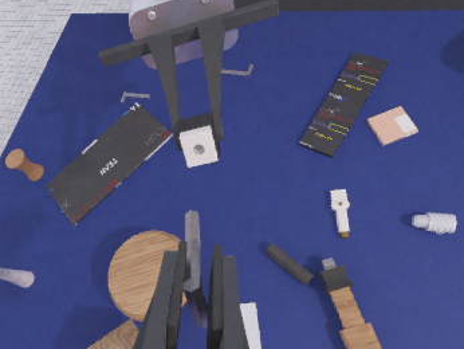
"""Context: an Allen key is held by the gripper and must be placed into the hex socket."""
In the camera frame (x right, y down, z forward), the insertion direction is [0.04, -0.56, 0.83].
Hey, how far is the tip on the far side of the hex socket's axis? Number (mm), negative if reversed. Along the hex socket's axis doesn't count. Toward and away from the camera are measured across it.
5

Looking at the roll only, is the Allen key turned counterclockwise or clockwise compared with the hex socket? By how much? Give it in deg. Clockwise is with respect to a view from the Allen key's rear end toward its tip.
Can't tell exactly from this view: probably between 5.0° clockwise and 26.0° counterclockwise. A closer look or another angle would help.

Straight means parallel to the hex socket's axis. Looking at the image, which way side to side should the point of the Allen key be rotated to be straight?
Right
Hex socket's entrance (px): (198, 150)
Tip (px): (192, 215)
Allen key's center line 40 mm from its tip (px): (193, 295)
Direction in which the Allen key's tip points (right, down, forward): [0.00, -0.56, 0.83]
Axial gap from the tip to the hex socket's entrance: 49 mm
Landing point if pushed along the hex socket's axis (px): (195, 159)
